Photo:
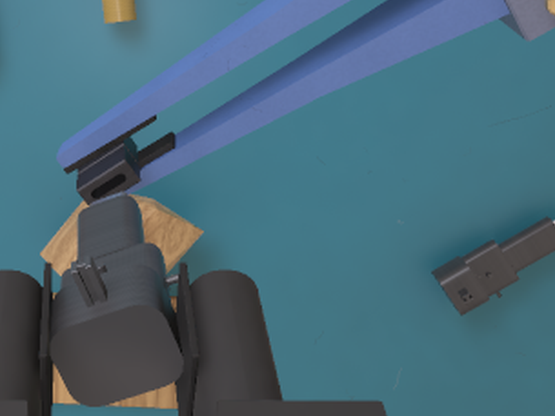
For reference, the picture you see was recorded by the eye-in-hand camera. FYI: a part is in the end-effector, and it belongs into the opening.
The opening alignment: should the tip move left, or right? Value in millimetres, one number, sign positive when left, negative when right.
0.0

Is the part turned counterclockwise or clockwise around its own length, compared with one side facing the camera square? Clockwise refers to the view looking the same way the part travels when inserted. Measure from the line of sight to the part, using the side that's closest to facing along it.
Counterclockwise

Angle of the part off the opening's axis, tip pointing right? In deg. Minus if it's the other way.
-0.8

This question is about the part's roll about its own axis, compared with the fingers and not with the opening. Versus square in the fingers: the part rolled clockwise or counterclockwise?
Counterclockwise

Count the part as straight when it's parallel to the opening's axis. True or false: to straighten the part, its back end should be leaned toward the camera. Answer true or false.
true

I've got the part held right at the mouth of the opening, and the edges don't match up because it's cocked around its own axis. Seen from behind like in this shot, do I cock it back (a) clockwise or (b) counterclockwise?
b

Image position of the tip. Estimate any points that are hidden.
[108, 200]

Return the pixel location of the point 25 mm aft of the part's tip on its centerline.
[111, 257]

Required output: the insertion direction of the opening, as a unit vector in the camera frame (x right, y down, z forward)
[0.02, -0.42, 0.91]

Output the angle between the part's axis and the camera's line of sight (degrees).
25.9

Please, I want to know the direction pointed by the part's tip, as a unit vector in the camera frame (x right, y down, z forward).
[0.00, -0.46, 0.89]

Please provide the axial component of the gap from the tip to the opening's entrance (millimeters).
7.6

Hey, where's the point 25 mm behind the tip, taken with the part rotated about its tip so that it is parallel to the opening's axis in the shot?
[109, 253]

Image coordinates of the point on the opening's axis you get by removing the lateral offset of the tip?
[108, 200]

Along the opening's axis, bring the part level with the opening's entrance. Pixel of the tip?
[108, 186]
